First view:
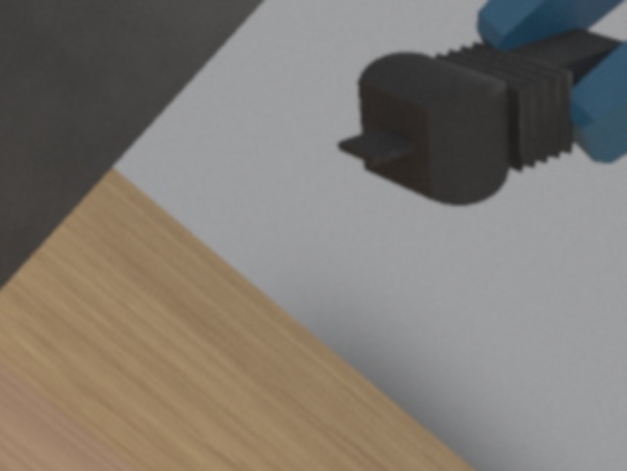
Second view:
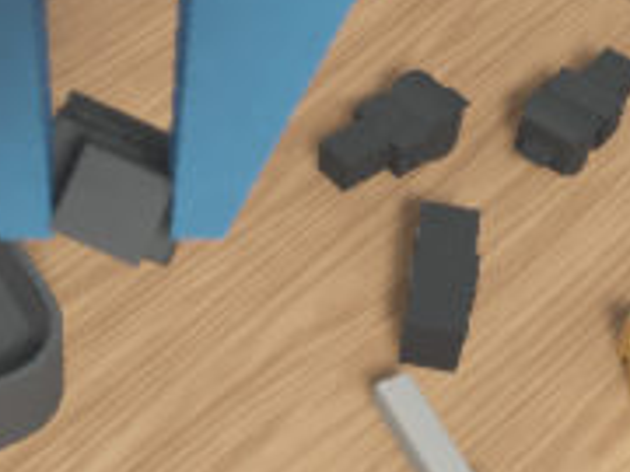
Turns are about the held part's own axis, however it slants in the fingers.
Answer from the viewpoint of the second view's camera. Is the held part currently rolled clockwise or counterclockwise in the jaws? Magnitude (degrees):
clockwise, 24.0°
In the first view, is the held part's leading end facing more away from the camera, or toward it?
toward
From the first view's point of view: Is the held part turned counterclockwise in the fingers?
yes
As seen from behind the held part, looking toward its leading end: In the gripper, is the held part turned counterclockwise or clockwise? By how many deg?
clockwise, 24.0°
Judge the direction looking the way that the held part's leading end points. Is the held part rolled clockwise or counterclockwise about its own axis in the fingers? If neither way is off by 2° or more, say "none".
clockwise
